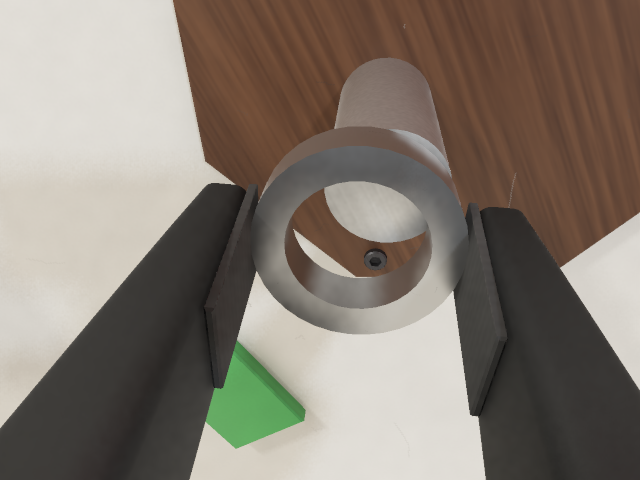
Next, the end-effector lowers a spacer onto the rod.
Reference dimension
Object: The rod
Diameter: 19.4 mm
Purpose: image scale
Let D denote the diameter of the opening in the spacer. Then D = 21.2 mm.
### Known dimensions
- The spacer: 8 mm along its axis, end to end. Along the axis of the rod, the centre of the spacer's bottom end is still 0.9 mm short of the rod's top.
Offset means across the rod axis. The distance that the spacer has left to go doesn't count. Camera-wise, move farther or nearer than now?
Nearer

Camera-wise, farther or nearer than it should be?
Farther

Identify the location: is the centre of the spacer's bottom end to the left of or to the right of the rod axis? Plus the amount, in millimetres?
left, 4.3 mm

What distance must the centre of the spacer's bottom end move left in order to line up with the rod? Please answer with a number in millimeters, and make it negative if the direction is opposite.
-4.3

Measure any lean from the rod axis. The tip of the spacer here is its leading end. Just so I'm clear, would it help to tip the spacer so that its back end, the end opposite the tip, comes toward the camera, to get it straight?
No

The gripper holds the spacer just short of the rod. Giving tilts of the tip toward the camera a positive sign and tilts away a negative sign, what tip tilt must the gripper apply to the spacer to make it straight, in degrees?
+3°

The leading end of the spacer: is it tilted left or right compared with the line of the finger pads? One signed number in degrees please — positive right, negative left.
0

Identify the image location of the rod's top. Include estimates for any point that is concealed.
(387, 189)

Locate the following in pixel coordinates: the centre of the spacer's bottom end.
(359, 221)

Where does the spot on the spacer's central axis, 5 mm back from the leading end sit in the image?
(358, 237)

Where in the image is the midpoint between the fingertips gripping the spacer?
(358, 231)

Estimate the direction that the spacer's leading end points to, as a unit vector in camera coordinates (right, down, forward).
[0.10, -0.48, 0.87]

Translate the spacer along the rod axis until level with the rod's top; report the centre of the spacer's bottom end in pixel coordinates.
(359, 218)

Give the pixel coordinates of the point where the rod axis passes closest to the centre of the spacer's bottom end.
(387, 191)
